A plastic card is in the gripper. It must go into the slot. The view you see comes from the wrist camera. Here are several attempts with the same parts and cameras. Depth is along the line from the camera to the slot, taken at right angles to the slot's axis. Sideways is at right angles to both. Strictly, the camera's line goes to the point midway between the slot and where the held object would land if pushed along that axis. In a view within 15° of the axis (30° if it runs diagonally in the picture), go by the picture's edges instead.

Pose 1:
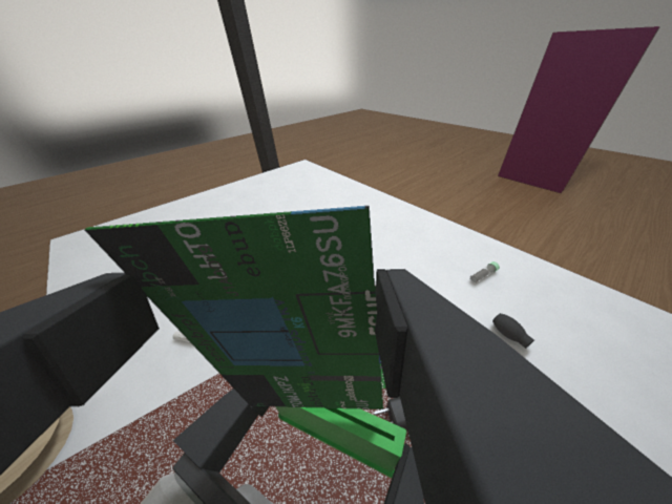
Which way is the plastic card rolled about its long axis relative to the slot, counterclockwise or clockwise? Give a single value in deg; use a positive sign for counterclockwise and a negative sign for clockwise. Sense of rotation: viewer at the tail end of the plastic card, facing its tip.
19
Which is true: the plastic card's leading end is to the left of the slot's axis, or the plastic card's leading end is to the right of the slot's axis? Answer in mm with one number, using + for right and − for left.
-5
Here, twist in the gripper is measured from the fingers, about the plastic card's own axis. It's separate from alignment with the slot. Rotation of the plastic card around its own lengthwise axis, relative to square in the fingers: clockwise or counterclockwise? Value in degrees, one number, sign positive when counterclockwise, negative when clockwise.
-5
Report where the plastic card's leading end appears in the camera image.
[314, 406]
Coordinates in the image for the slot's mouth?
[329, 407]

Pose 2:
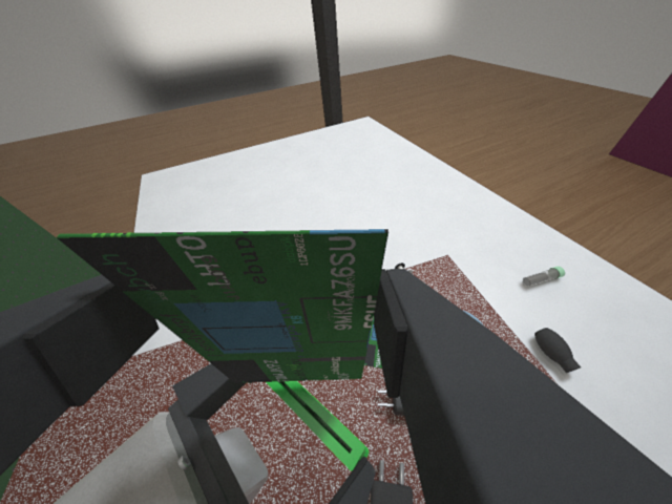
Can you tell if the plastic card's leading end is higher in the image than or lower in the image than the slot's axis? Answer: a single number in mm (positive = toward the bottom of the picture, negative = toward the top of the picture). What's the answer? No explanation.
-7
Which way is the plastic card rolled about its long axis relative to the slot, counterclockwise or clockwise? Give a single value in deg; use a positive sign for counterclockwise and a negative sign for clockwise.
40
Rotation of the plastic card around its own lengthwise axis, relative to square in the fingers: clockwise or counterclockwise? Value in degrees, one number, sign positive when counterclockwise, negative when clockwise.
0
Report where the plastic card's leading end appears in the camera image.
[298, 380]
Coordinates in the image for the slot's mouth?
[299, 400]

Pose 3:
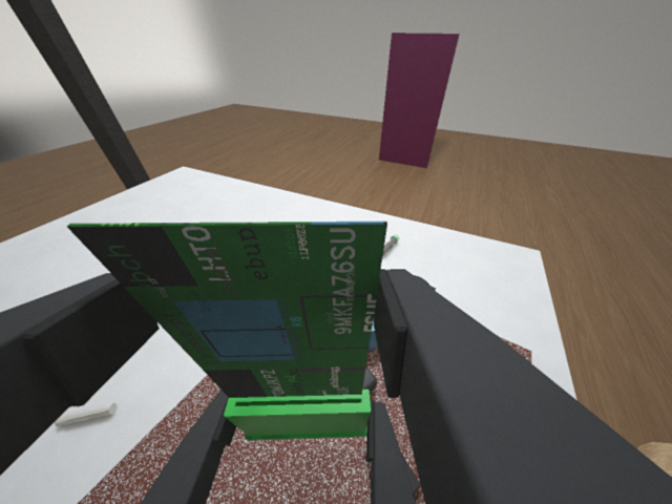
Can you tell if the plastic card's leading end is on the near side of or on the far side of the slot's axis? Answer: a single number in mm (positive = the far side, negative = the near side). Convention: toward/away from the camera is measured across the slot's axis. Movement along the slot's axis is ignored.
0
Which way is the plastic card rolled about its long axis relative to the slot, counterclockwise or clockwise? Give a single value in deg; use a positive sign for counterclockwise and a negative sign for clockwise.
0
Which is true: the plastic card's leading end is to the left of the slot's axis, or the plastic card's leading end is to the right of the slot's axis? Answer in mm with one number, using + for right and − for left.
0
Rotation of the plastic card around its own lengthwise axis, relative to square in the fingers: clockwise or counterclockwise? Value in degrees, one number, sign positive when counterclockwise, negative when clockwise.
0
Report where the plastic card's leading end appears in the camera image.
[296, 395]
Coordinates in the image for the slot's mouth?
[299, 402]

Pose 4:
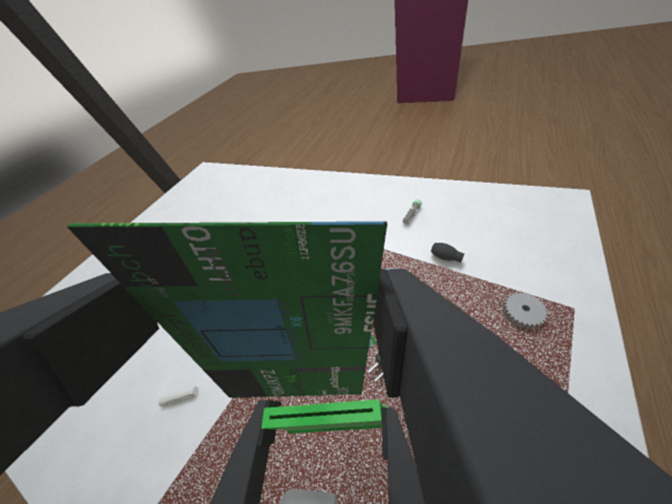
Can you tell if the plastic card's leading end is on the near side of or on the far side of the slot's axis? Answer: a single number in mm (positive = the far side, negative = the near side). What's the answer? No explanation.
1
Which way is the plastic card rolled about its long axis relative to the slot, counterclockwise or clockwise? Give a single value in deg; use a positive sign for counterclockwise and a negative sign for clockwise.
0
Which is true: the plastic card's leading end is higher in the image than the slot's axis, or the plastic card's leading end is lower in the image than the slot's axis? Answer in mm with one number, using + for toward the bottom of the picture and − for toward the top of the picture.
-4
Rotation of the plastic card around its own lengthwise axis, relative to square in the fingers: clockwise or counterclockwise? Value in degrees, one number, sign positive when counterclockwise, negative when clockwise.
0
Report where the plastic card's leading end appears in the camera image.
[296, 395]
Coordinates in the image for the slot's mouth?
[319, 413]

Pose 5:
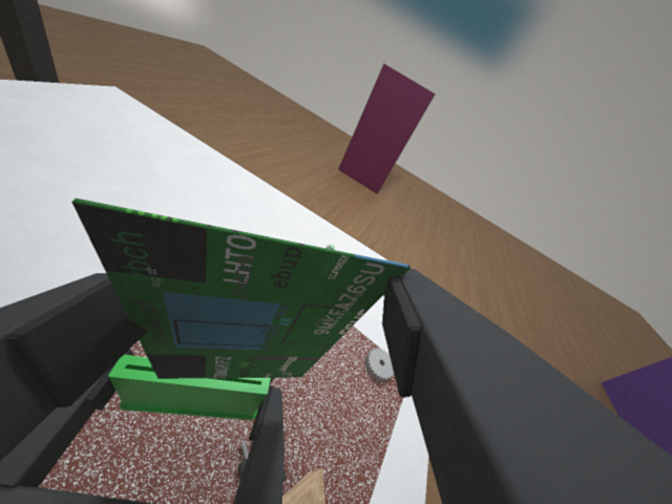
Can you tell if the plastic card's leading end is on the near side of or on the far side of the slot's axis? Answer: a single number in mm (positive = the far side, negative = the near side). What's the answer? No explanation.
-6
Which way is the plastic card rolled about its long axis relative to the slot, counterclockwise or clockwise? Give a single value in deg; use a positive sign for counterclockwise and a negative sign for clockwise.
7
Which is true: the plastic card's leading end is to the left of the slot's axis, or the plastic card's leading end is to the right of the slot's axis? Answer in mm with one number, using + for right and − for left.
15
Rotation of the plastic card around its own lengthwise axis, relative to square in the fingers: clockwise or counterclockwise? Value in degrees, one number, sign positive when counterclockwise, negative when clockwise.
5
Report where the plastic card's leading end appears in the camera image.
[237, 377]
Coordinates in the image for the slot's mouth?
[198, 375]

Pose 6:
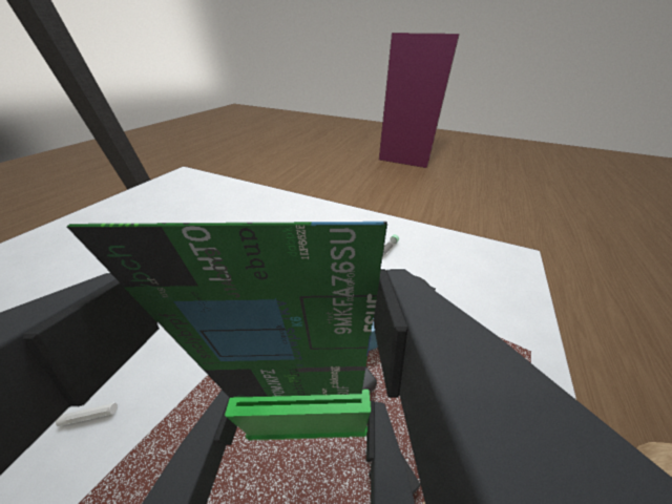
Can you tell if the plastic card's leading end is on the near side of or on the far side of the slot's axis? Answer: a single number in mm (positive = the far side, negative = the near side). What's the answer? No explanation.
0
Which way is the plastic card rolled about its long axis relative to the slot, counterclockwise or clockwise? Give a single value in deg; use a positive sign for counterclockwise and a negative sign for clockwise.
0
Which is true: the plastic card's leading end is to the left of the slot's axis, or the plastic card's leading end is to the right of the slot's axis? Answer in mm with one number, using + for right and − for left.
0
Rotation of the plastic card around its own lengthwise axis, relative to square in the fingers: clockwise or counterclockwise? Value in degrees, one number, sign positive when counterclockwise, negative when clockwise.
0
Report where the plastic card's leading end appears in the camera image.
[296, 394]
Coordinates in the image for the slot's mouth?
[299, 402]

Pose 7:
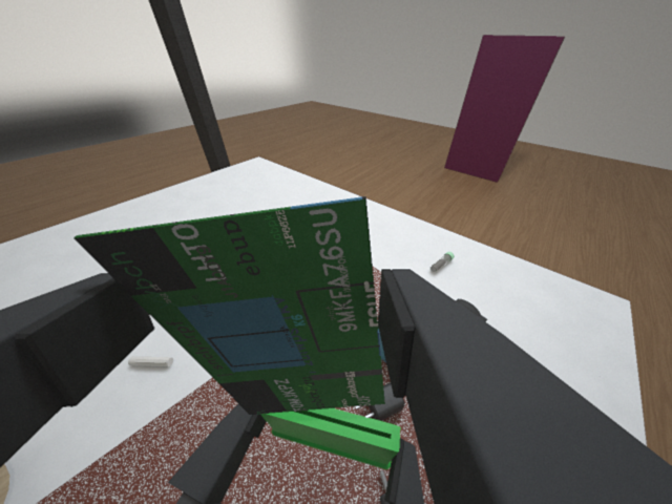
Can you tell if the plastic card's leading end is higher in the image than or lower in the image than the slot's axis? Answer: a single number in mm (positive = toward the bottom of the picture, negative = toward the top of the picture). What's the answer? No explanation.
0
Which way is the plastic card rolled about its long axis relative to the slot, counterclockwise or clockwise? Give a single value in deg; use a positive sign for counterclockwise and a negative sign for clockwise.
15
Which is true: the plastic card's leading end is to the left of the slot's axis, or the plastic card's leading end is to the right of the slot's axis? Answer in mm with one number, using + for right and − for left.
-4
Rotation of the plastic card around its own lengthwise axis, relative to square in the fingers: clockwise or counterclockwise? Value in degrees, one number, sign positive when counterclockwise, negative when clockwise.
0
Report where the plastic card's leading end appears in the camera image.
[316, 408]
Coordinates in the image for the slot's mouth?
[327, 418]

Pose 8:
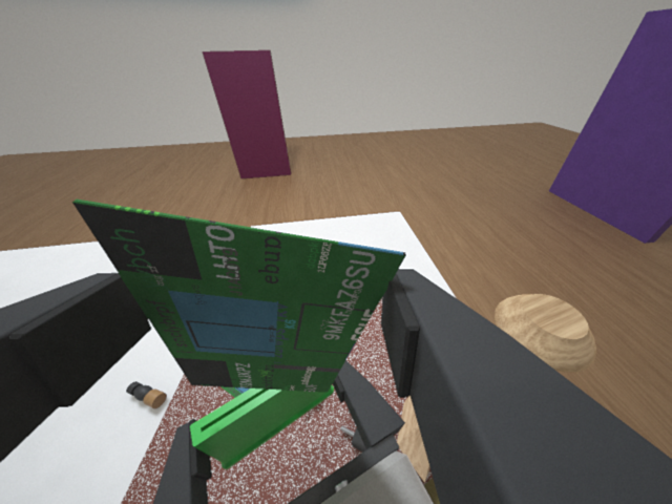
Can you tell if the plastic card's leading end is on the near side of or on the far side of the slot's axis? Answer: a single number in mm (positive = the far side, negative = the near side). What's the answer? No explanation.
-5
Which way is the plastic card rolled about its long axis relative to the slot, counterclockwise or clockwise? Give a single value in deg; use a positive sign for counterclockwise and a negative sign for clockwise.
-32
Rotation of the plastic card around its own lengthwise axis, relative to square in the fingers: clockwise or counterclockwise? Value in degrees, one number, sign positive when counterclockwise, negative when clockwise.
0
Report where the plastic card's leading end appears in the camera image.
[262, 388]
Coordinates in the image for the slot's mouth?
[265, 390]
